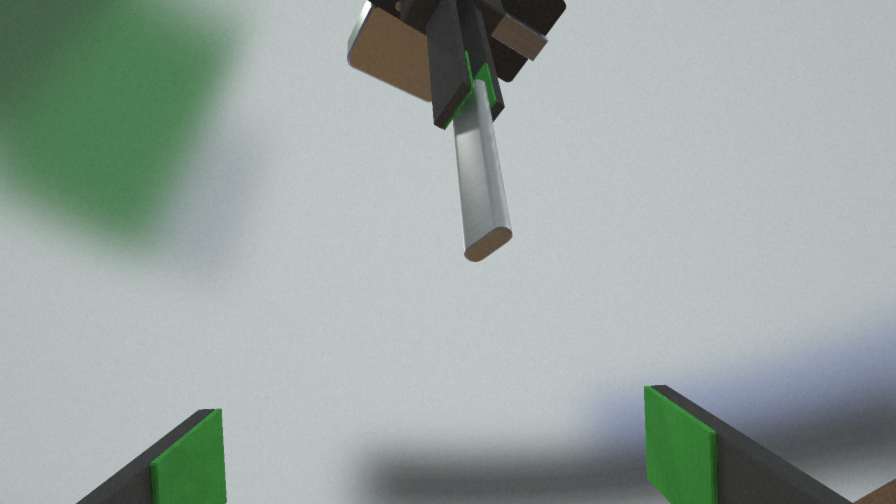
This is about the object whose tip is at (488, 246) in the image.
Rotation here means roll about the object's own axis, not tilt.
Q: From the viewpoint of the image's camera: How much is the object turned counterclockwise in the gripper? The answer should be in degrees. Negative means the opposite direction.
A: -14

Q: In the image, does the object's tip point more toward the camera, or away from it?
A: Toward

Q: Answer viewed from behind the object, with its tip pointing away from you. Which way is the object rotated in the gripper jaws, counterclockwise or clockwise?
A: Counterclockwise
